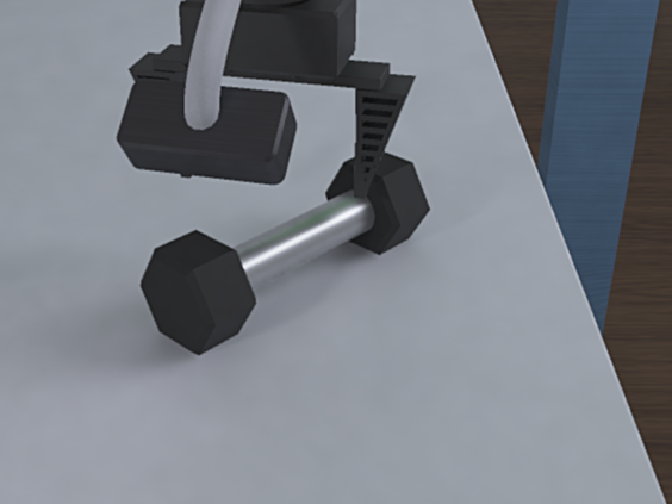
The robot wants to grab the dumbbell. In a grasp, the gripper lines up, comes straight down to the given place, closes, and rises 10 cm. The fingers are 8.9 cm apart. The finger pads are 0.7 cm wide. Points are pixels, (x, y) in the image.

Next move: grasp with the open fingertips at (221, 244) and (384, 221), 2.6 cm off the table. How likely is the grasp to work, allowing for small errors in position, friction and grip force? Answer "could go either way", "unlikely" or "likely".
unlikely
